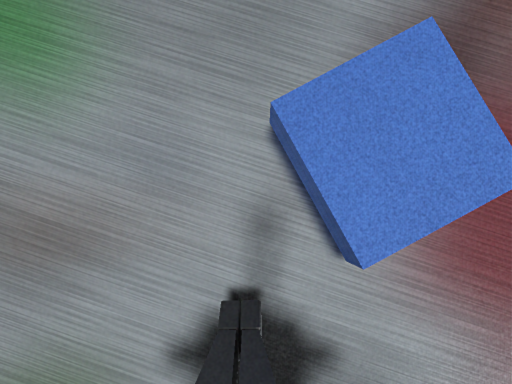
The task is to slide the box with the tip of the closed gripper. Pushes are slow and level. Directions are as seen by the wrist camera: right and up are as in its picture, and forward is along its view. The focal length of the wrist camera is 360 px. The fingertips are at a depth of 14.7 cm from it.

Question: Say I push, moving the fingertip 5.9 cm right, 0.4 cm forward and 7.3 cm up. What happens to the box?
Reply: It slides along with almost no turn.

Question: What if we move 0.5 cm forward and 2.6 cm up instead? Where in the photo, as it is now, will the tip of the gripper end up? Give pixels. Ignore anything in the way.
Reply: (242, 250)
